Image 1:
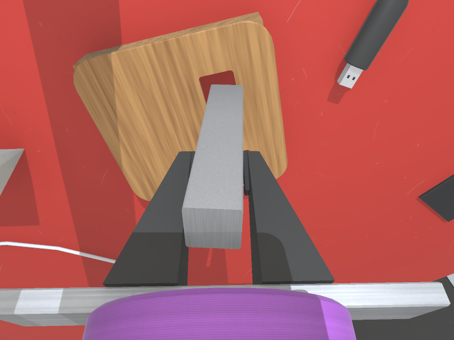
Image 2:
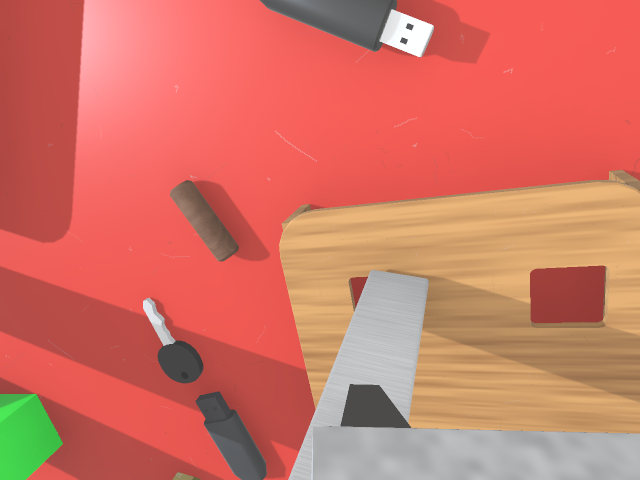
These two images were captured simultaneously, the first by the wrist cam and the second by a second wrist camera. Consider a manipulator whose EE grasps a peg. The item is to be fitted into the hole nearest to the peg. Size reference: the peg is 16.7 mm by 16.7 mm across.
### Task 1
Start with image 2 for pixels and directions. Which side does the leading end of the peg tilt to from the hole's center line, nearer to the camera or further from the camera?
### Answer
nearer
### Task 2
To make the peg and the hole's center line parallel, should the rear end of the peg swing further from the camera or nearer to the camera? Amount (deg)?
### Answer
4 deg nearer
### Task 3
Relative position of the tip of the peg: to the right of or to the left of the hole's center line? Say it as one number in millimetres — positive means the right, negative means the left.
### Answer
3.8
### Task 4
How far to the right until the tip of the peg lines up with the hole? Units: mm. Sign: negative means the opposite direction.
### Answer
-3.8
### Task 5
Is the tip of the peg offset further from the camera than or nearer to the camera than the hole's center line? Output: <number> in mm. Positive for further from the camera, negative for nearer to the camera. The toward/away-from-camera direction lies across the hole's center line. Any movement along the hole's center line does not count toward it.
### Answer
-4.4
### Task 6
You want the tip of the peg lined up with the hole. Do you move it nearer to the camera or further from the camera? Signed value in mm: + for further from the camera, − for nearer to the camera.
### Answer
4.4
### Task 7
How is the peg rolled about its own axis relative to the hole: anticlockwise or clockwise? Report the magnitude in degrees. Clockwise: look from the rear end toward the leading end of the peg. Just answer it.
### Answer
13 deg clockwise
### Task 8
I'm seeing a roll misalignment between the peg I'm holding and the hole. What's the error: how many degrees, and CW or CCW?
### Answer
13° CW
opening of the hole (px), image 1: [219, 90]
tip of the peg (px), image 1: [226, 100]
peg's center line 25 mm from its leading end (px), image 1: [224, 122]
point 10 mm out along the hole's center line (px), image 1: [219, 98]
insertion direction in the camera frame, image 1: [-0.03, -0.61, 0.79]
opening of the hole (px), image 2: [381, 303]
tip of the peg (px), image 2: [396, 298]
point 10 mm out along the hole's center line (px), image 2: [376, 320]
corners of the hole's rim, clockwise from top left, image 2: [347, 277], [408, 274], [415, 328], [356, 329]
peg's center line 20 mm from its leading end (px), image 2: [385, 341]
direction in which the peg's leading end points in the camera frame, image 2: [0.30, -0.43, 0.85]
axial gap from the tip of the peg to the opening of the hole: 2.5 mm
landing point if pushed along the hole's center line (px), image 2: [397, 294]
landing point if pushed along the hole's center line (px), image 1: [226, 98]
